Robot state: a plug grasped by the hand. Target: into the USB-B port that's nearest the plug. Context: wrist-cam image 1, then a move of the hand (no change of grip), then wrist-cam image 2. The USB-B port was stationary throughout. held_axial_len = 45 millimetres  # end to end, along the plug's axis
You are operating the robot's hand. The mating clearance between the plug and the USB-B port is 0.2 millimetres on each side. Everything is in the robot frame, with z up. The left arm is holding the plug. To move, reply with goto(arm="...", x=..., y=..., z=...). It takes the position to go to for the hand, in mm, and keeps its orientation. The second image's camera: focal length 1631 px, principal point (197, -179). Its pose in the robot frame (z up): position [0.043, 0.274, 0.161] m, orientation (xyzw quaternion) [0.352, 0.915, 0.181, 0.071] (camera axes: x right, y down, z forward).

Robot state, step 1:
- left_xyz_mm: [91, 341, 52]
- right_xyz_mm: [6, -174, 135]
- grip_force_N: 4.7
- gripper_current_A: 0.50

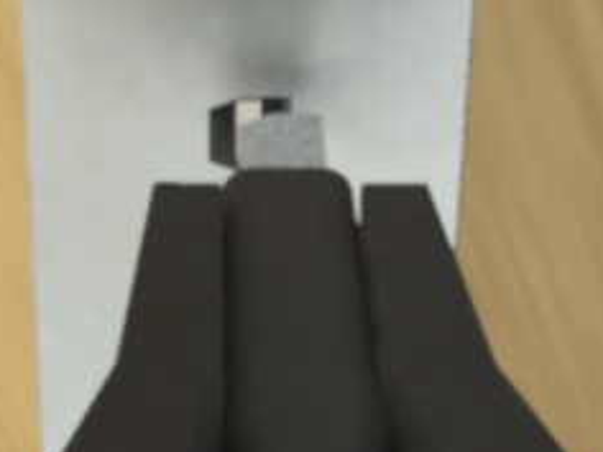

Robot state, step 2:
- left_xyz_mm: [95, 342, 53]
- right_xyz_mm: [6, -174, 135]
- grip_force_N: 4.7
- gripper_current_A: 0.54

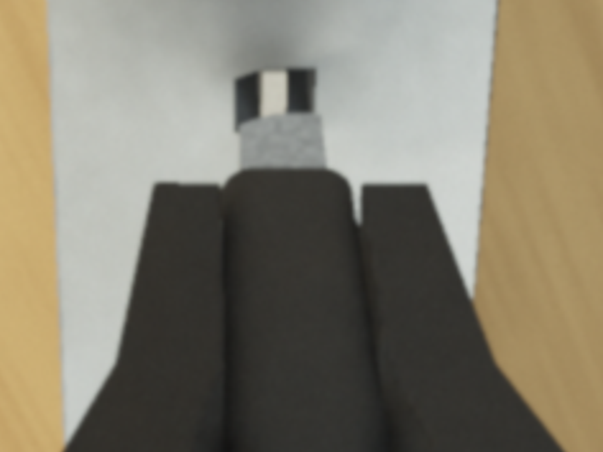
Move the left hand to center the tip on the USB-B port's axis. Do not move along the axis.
goto(arm="left", x=95, y=342, z=53)
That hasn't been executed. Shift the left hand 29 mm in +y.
goto(arm="left", x=95, y=371, z=53)
